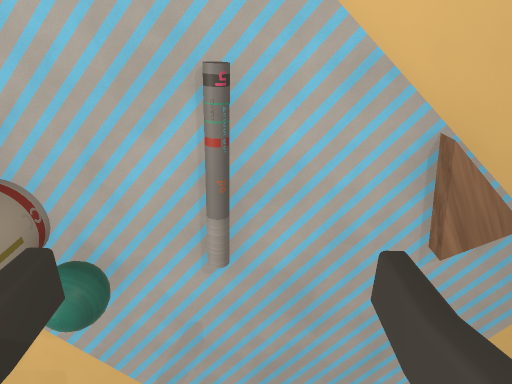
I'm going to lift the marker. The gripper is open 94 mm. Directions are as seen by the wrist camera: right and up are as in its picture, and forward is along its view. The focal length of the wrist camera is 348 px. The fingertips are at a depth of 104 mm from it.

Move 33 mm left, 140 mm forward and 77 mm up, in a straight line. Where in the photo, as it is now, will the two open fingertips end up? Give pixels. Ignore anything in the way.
(125, 117) and (260, 119)

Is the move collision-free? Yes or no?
No

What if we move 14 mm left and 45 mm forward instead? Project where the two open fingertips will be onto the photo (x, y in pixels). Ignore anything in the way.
(86, 250) and (306, 251)

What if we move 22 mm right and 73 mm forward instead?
(184, 240) and (368, 242)

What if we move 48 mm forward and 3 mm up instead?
(121, 241) and (337, 243)

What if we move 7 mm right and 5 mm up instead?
(83, 260) and (398, 262)

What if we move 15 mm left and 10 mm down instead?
(8, 309) and (323, 311)

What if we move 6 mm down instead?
(59, 296) and (374, 298)
